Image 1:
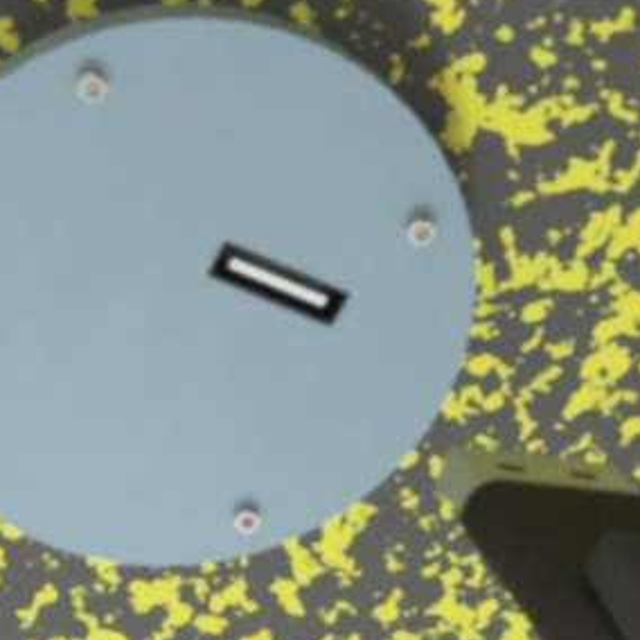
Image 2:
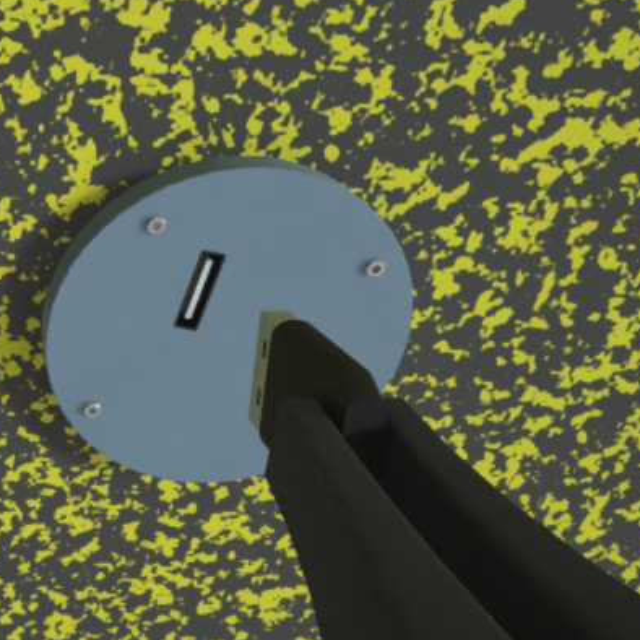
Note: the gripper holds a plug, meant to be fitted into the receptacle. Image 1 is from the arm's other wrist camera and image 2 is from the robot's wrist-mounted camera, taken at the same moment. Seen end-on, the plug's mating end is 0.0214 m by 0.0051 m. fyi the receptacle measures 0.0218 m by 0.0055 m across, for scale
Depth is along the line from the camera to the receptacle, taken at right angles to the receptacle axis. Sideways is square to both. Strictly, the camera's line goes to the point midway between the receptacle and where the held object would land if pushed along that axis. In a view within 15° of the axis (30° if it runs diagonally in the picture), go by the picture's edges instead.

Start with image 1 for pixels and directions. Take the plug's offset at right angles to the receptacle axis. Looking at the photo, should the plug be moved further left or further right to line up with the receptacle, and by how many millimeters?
Further left, 16.9 mm

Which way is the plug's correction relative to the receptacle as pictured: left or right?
Left

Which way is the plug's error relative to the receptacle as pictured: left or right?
Right

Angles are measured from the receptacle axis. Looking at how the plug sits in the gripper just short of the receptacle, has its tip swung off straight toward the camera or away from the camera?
Its tip has swung 7° toward the camera.

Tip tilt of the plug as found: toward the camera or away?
As found, the tip is tilted 7° toward the camera.

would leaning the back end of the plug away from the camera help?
no

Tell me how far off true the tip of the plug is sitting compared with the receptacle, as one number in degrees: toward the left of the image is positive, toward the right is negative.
6°

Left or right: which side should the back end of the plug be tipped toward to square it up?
Left

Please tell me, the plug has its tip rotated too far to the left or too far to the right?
Too far to the left.

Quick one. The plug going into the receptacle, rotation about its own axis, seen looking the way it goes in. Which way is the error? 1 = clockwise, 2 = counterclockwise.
2
